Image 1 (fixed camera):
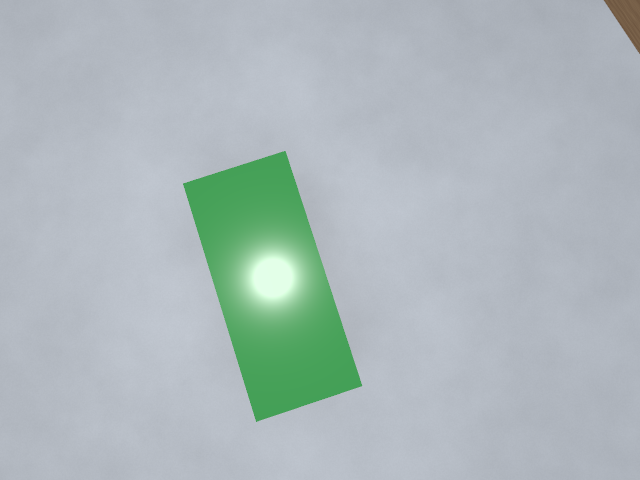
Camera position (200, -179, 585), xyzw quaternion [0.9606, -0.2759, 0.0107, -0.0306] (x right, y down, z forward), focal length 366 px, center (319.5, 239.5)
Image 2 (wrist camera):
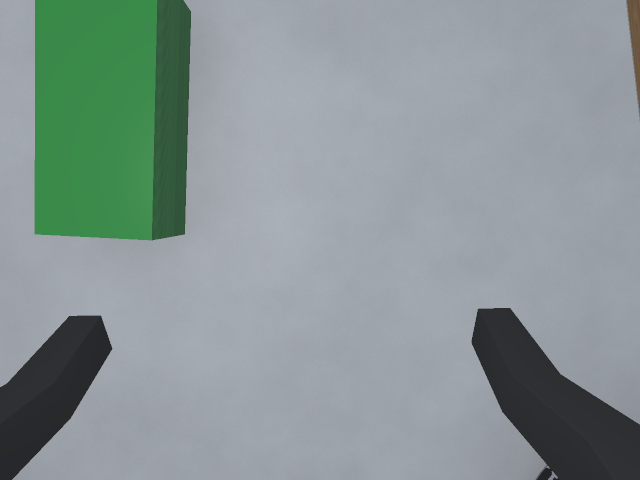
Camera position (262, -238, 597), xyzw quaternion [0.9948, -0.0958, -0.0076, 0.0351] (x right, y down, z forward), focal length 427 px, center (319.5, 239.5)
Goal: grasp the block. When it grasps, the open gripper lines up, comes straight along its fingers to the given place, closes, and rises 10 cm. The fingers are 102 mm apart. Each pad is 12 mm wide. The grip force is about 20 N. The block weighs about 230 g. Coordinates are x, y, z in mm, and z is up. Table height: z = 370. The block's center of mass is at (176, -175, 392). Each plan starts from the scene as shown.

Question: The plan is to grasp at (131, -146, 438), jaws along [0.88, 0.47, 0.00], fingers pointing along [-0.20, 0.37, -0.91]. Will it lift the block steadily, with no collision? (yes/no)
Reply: no

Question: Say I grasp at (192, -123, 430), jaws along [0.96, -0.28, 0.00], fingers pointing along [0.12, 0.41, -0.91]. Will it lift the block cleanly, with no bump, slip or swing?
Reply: No.

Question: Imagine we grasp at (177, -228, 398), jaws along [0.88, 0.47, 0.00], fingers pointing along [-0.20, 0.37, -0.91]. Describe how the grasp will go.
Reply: It slips out as the fingers close.

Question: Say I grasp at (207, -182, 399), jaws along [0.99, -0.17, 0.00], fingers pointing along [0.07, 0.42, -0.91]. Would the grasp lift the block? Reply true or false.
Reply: false

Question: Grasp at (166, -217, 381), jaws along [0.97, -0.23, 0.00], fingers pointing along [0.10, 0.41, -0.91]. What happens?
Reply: It's held firmly, and lifts cleanly.

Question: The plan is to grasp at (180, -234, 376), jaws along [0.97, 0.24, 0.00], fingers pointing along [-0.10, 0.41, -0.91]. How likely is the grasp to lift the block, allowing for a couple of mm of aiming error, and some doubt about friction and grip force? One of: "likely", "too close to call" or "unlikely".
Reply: unlikely

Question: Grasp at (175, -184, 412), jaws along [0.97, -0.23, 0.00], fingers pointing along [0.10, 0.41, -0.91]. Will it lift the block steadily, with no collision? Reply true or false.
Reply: true

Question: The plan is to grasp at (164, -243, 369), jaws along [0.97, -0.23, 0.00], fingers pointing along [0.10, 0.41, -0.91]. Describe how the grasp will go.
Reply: A finger hits the table on the way in.

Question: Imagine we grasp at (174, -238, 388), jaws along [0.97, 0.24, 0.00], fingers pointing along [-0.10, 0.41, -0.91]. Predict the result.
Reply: A finger catches its edge, and pushes it aside.

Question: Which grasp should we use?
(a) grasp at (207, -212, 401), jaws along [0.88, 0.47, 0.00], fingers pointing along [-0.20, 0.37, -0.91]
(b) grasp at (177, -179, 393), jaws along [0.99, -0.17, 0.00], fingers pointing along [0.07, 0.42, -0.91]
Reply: (b)
